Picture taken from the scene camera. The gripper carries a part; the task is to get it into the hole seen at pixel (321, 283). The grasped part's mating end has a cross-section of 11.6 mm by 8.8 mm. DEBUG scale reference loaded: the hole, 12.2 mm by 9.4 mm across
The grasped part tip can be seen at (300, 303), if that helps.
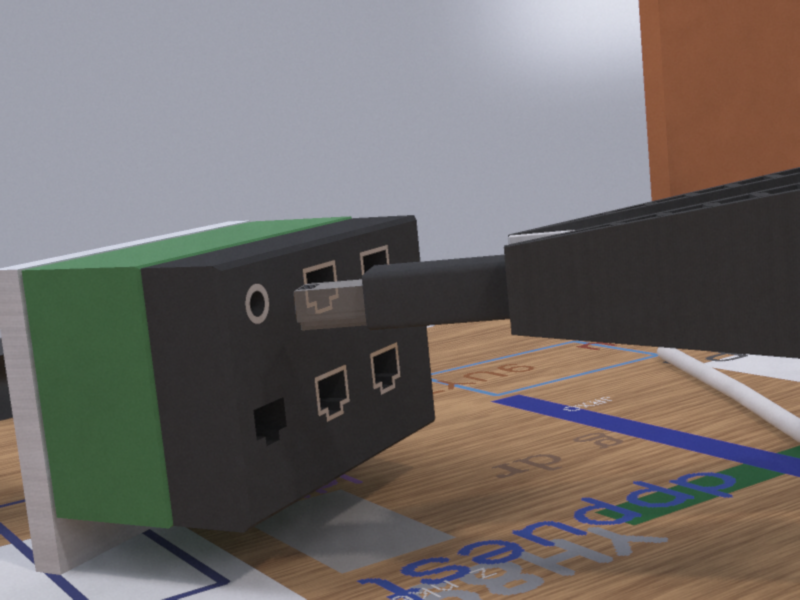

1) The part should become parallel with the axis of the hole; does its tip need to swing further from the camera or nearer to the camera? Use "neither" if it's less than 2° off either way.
Further
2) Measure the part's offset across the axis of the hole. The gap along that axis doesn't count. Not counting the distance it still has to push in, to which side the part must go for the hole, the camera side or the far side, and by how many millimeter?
To the far side, 26.4 mm.
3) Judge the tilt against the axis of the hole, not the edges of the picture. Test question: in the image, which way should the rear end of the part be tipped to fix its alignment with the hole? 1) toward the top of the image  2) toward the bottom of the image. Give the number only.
2
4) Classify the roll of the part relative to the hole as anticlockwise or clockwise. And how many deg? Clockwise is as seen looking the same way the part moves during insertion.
1° clockwise
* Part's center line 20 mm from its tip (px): (393, 295)
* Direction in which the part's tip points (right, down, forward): [-0.99, 0.08, 0.13]
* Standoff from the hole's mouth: 11.4 mm
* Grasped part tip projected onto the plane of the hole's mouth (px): (256, 303)
